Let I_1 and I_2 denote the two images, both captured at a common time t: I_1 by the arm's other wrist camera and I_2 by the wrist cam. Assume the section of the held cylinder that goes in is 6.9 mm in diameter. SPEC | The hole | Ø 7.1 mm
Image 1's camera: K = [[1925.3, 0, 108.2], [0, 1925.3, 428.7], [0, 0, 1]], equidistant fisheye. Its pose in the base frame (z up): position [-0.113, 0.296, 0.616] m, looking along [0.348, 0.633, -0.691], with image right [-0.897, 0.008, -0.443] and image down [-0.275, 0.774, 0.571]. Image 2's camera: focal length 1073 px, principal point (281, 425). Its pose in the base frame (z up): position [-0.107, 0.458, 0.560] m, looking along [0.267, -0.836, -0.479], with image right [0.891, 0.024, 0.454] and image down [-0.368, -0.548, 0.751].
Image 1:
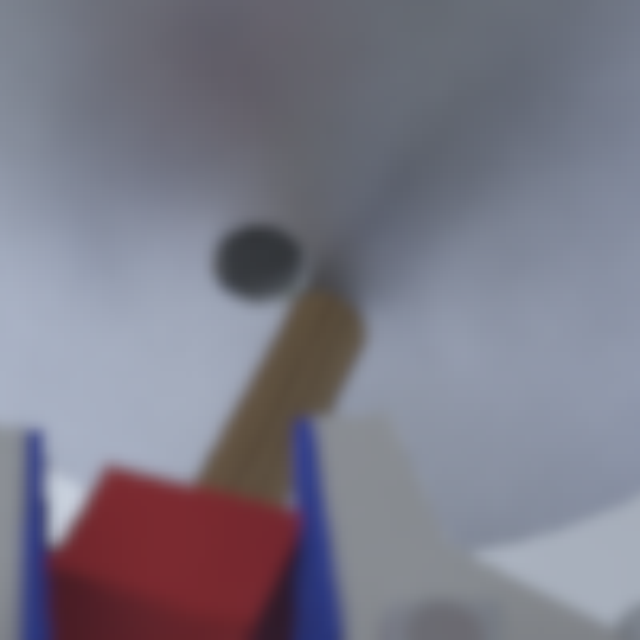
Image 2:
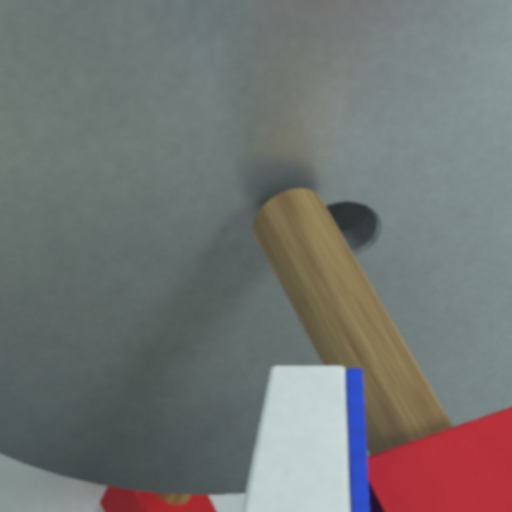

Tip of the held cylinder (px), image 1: (326, 328)
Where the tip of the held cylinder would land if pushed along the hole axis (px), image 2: (285, 201)
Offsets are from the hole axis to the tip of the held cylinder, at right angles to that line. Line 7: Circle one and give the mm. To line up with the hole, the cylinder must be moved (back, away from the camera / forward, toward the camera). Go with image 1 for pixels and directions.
Forward, toward the camera, 4.6 mm
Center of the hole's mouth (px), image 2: (340, 231)
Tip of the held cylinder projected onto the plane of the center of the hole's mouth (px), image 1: (326, 313)
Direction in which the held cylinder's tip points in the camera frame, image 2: [-0.38, -0.78, 0.49]
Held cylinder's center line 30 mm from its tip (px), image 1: (200, 569)
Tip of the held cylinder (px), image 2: (287, 217)
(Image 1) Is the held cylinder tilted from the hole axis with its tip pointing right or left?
Right
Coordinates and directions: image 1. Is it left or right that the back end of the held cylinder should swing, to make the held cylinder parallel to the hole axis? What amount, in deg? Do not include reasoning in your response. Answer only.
Right, 16.3°
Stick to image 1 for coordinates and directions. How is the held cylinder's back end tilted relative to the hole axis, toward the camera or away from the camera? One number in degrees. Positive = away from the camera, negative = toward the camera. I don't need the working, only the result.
-1.1
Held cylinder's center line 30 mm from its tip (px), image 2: (436, 484)
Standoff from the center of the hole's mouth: 2.0 mm
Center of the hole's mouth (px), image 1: (260, 264)
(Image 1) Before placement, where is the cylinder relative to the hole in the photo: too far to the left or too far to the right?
It's too far to the right.
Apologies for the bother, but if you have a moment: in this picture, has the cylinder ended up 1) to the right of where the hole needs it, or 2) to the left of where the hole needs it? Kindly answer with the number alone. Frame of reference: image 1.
1
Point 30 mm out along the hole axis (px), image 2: (390, 505)
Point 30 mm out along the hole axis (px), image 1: (247, 518)
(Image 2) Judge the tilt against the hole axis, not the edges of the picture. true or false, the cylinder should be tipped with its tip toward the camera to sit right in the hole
false
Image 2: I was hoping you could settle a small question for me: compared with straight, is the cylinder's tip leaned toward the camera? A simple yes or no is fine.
Yes
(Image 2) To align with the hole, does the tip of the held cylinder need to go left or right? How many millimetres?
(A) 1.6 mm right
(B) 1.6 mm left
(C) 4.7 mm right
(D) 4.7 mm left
C
